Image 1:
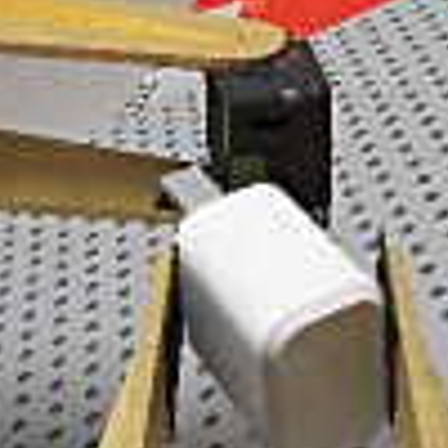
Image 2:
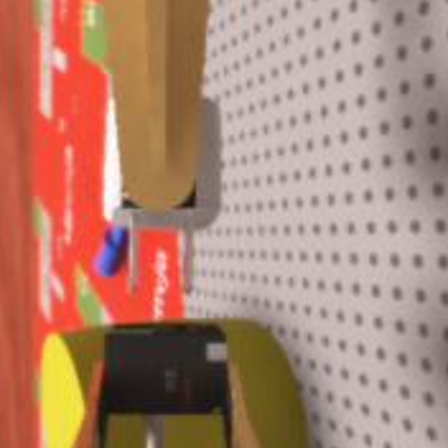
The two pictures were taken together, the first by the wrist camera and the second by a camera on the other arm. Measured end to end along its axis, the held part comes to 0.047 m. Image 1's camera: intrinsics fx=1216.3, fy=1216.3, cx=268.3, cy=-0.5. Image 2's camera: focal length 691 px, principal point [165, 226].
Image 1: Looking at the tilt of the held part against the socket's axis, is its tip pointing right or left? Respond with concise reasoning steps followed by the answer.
Tip at [182, 206]
30 mm back along its center line: [273, 313]
If it were straight, that would be at [211, 325]
The difference has a component of 62.5 px right
At about 7.3 px/mm, that's 62.5 / 7.3 = 8.6 mm
Its tail end leans asin(8.6 / 30) = 17° that way, so its tip points left
So: left
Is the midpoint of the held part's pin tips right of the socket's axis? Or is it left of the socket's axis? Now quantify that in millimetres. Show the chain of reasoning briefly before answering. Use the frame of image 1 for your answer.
Tip at [182, 206], socket at [268, 157]
Gap along the axis ≈ 9.7 mm
Pushed straight in, it lands at [175, 175]
Its miss has a component of 94.8 px left
Scale that way ≈ 6.01 px/mm
Offset = 94.8 / 6.01 = 15.8 mm
So: 15.8 mm left
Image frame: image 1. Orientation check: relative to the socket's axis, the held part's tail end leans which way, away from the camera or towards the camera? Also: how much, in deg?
5° away
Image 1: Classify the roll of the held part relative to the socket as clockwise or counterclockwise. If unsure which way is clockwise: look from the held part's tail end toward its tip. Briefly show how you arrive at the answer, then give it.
Across its tip, its midline runs from [164, 214] to [200, 199]
Matched to the socket, that would run from [164, 212] to [200, 201]
So it's rolled about 6° counterclockwise
So: counterclockwise
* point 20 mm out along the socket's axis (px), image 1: [294, 222]
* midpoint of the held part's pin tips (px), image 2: [160, 291]
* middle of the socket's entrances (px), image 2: [155, 327]
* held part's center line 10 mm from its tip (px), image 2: [161, 249]
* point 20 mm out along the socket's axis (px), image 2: [155, 246]
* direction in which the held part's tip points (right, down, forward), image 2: [-0.01, 0.94, -0.34]
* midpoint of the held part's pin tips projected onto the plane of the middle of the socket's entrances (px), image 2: [160, 334]
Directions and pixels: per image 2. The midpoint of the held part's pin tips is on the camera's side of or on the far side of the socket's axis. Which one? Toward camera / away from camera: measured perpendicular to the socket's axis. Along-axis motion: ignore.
camera's side
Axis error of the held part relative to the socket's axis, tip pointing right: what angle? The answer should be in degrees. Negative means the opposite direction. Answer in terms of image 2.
-1
